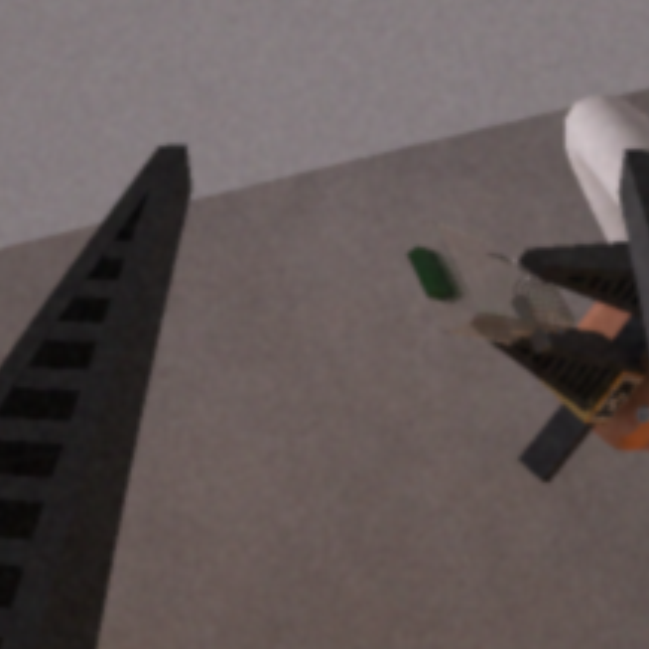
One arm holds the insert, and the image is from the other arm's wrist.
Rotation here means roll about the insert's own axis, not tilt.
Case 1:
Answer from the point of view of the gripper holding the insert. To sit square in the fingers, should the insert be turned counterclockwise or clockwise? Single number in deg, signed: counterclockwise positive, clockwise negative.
-20
